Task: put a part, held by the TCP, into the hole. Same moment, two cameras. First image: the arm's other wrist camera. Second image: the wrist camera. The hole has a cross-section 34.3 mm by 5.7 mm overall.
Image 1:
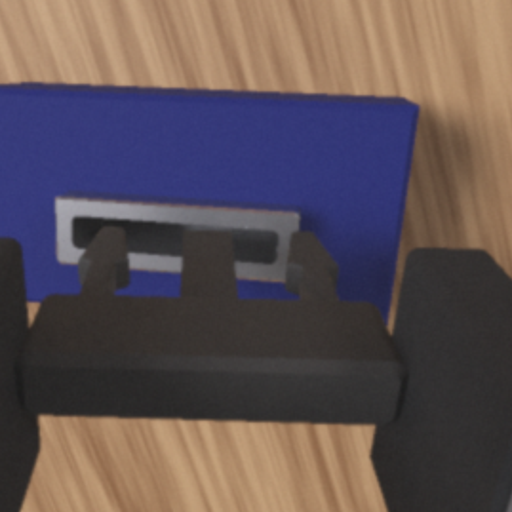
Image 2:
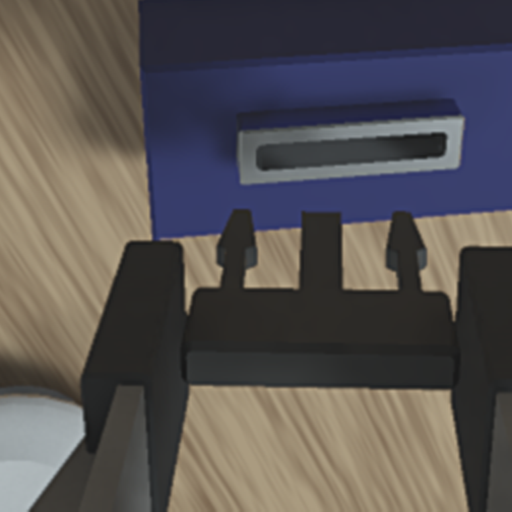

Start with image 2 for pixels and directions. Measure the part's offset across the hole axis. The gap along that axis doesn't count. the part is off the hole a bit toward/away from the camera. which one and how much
away, 1.3 mm

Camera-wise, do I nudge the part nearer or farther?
nearer

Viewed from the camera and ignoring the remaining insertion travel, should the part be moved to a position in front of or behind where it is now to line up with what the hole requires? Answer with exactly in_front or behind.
in_front

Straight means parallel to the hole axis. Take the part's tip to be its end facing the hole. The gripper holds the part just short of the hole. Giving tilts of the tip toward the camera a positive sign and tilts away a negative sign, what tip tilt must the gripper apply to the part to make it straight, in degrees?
+9.8°

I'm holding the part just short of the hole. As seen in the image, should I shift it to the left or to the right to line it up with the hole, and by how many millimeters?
To the right, 8.5 mm

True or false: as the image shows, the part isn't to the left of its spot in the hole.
False

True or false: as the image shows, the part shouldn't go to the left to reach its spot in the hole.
True

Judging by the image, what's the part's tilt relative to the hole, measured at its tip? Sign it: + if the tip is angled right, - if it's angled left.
7.4°

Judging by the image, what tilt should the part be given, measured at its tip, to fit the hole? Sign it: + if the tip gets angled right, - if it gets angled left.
-7.4°
